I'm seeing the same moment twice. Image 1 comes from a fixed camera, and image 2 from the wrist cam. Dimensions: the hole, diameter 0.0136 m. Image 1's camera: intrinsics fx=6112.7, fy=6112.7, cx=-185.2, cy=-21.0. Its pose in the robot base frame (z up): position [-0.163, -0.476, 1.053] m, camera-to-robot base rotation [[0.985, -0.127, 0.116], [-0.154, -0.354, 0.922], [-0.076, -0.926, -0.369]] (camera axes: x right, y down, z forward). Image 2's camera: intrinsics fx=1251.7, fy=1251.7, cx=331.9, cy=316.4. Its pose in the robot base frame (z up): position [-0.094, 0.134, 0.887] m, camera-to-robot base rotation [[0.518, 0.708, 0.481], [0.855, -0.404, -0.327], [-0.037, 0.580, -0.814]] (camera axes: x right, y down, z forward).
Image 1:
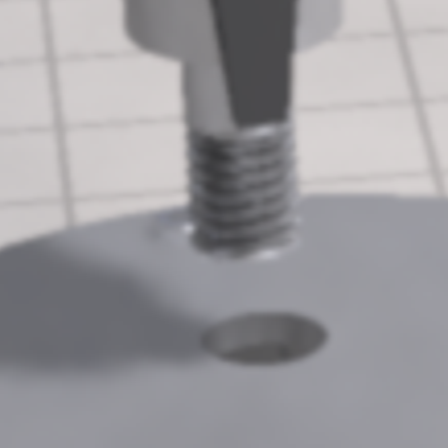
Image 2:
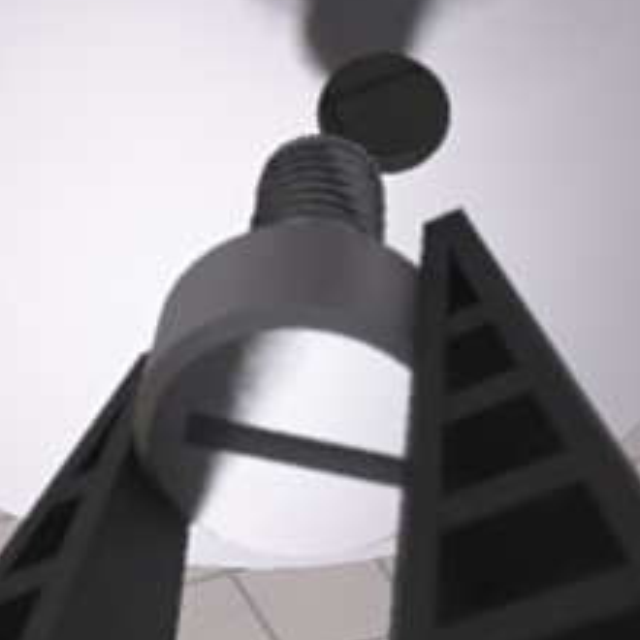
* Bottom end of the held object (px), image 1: (245, 241)
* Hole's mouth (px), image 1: (264, 338)
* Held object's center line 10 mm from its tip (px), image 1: (240, 153)
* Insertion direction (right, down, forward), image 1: [0.08, 0.93, 0.37]
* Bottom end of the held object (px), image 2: (321, 188)
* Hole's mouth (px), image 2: (383, 115)
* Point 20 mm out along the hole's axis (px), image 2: (382, 218)
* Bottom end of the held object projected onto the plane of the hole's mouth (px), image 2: (327, 119)
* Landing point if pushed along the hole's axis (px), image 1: (252, 361)

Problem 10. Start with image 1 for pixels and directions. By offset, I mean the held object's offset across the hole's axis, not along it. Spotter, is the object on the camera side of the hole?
Yes

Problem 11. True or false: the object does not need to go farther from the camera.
False

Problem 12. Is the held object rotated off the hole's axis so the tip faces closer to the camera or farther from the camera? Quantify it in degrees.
0 degrees
